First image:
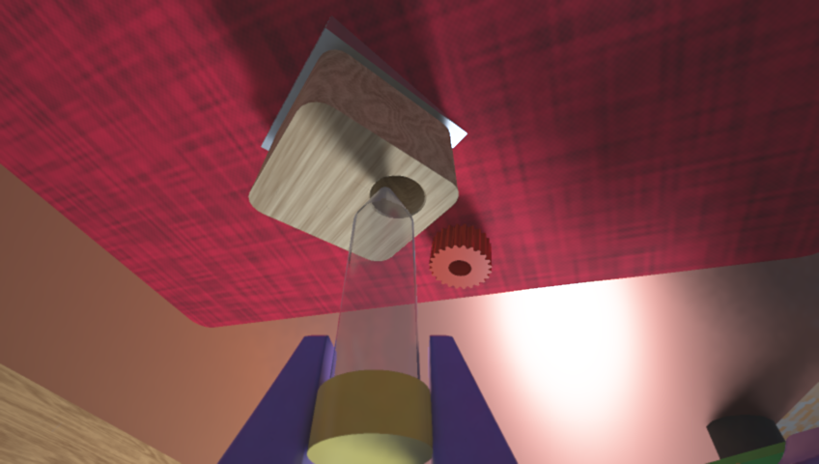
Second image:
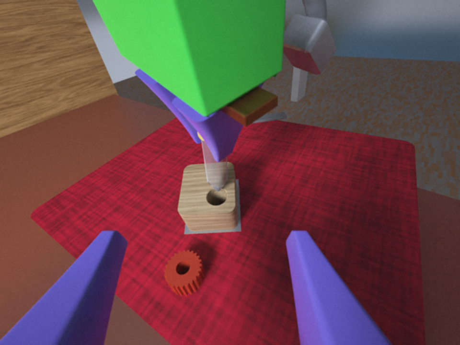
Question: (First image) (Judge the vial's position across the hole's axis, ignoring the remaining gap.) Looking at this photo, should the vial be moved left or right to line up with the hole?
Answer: It should be moved right.

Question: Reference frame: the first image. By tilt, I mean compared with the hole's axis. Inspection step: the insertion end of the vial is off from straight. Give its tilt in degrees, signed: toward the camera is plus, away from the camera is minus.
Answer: -5.8°

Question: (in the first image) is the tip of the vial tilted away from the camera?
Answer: yes

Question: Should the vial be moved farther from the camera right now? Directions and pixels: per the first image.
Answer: Yes
